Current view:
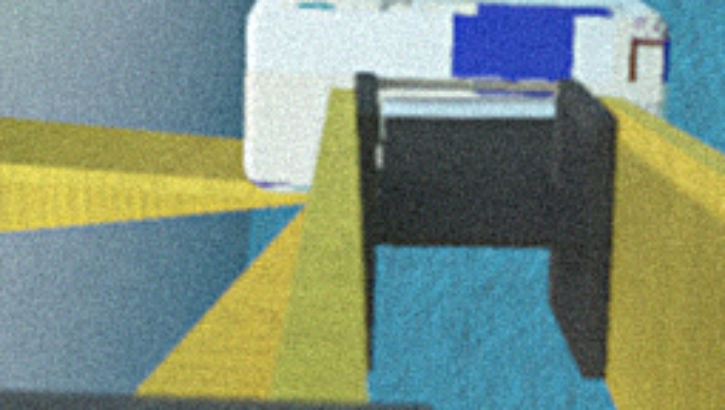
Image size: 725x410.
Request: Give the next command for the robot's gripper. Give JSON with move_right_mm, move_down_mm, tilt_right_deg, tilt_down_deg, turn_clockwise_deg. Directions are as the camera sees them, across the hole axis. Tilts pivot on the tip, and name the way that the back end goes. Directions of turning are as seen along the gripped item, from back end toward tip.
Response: {"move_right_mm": -0.3, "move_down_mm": 2.5, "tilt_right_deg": 2, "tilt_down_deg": 0, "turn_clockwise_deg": 2}
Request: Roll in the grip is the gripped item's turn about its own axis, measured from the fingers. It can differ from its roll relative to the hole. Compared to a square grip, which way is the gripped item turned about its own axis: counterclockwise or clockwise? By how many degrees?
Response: 2 degrees counterclockwise
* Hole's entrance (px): [465, 86]
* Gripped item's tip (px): [481, 101]
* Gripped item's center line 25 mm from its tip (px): [495, 151]
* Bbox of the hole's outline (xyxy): [376, 78, 554, 94]
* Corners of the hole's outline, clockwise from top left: [376, 78], [554, 83], [554, 94], [376, 89]
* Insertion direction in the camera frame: [0.02, -0.10, 0.99]
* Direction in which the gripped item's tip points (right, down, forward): [0.05, -0.11, 0.99]
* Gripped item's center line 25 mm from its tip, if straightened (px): [504, 149]
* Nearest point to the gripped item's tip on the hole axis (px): [479, 119]
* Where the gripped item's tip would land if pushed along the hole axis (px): [467, 69]
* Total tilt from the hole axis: 2 degrees
